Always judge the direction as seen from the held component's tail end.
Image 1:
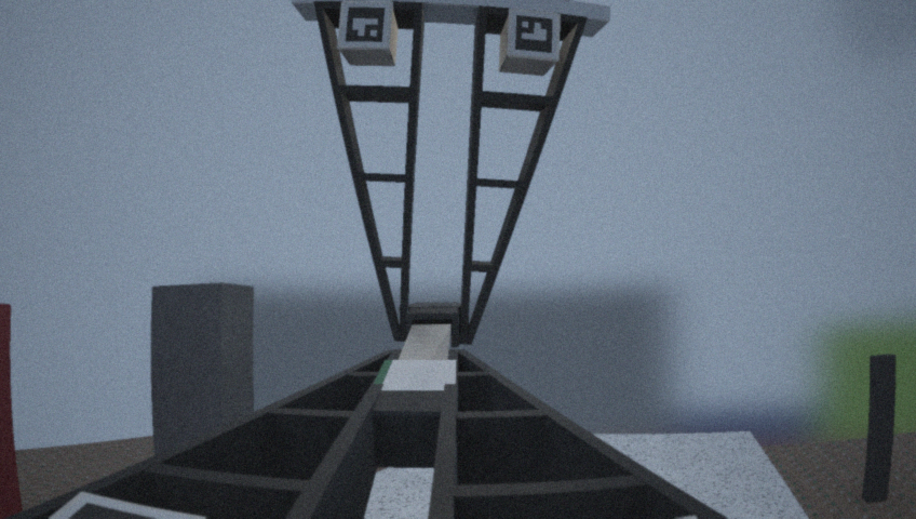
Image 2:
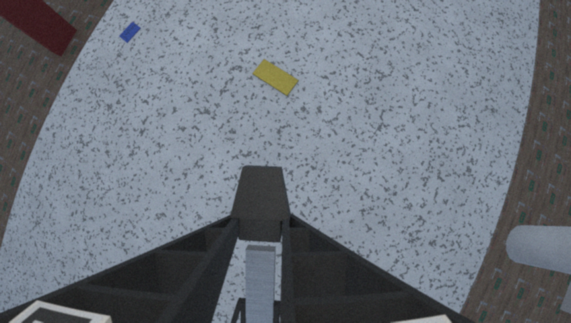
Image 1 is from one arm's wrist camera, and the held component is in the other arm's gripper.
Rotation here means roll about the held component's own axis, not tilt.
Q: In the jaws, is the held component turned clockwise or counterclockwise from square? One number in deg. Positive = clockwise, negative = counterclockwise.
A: 4
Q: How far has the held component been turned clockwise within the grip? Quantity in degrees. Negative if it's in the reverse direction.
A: 4
